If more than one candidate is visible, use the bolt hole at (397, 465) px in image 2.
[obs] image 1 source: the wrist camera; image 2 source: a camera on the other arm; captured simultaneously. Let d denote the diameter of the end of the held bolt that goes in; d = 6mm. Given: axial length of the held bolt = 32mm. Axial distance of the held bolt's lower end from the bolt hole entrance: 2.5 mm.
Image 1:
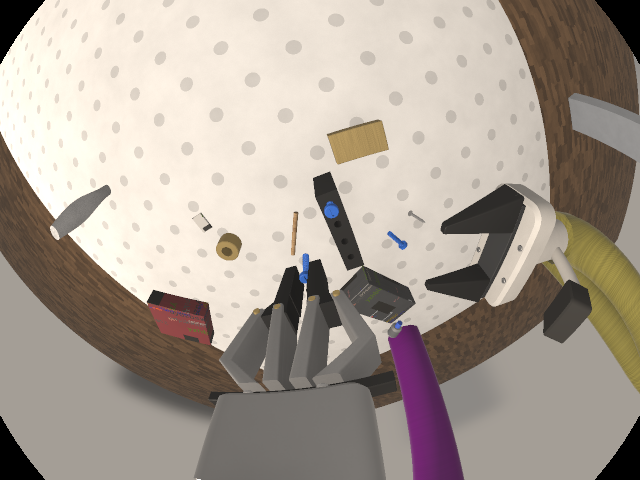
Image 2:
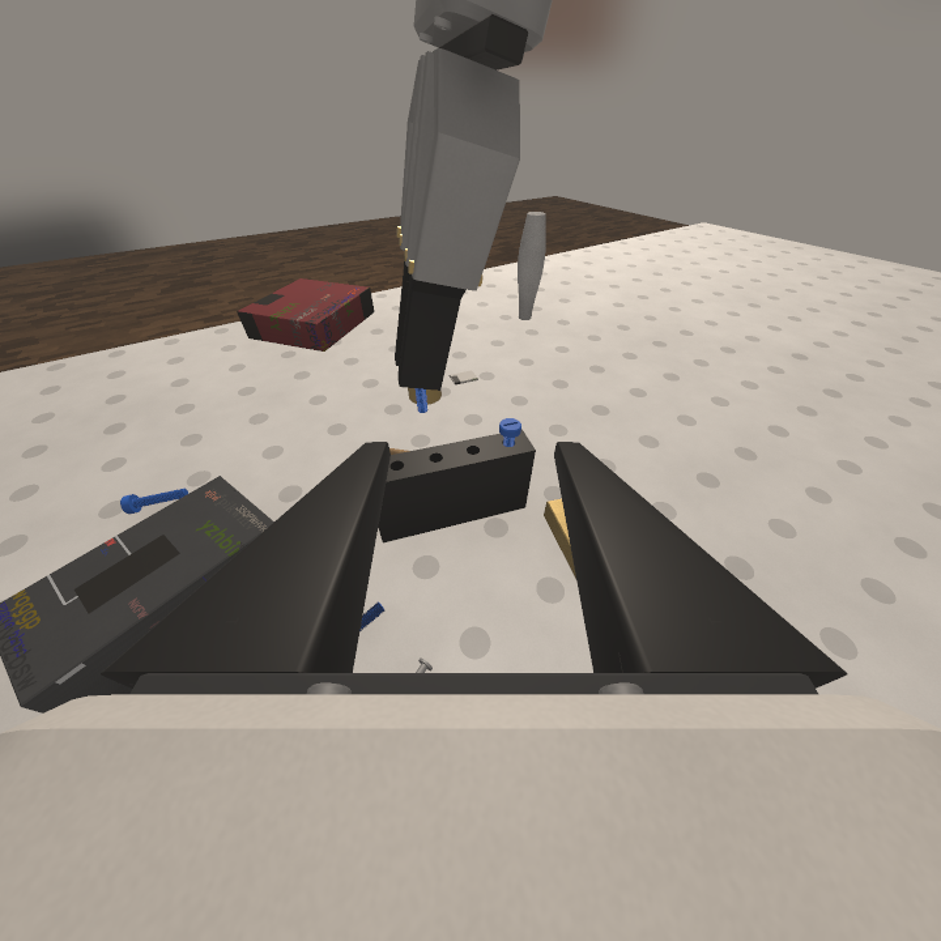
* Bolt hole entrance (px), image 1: (351, 256)
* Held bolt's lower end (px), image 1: (305, 255)
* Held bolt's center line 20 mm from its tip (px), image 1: (306, 269)
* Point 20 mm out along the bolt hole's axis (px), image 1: (354, 270)
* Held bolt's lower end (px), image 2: (422, 410)
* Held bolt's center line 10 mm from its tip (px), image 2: (421, 395)
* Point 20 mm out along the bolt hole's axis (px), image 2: (391, 434)
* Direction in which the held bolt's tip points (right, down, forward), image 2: [0.00, 0.70, 0.71]
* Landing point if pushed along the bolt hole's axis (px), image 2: (423, 413)
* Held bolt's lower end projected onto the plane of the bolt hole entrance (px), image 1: (305, 253)

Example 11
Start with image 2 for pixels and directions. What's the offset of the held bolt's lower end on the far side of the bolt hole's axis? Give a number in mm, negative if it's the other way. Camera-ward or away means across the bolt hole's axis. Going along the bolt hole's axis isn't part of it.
40.6

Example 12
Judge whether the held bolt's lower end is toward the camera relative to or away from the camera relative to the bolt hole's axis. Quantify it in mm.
Away, 40.6 mm
